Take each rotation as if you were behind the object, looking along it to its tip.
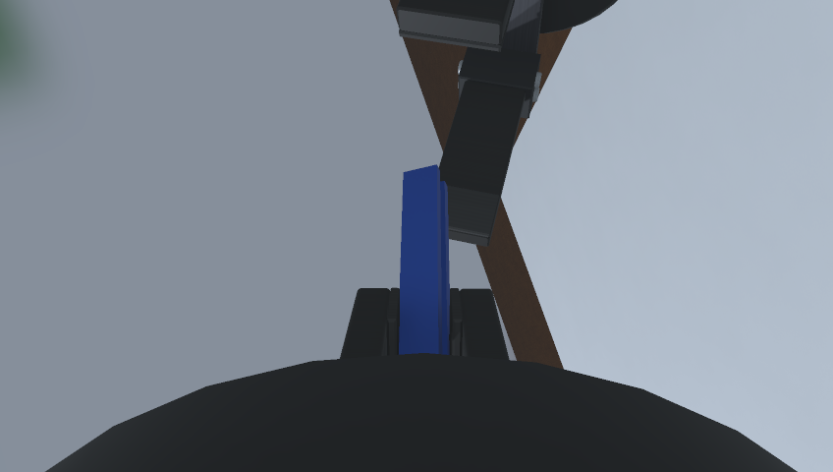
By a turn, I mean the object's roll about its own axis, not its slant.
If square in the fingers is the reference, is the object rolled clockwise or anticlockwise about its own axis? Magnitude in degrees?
anticlockwise, 19 degrees
